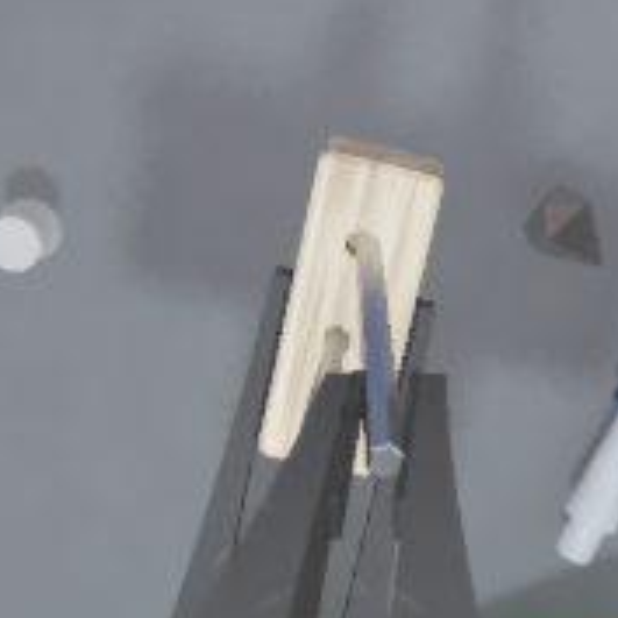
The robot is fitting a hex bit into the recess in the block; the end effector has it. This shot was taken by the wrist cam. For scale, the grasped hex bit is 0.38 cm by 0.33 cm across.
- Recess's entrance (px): (358, 245)
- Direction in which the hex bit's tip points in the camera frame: [-0.12, -0.34, 0.93]
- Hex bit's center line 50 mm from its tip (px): (376, 349)
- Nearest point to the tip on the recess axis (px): (353, 261)
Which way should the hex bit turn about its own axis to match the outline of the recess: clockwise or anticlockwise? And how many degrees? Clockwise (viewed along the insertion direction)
Can't tell exactly from this view: probably between 29° clockwise and 5° anticlockwise. A closer look or another angle would help.
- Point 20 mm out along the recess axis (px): (349, 276)
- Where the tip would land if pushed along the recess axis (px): (371, 229)
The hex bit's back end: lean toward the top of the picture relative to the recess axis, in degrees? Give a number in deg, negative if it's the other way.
-1
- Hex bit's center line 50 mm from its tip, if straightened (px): (344, 340)
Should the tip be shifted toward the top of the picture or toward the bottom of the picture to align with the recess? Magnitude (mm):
Down, 2 mm
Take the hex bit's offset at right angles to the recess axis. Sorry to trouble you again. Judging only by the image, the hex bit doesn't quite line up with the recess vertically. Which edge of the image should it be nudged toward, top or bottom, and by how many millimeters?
Bottom, 2 mm
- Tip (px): (367, 244)
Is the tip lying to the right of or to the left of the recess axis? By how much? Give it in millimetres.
Right, 2 mm
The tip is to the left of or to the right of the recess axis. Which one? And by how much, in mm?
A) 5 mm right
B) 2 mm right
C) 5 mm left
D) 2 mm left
B
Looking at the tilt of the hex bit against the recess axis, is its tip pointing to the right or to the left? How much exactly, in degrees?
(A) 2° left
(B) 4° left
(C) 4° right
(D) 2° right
B
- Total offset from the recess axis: 3 mm
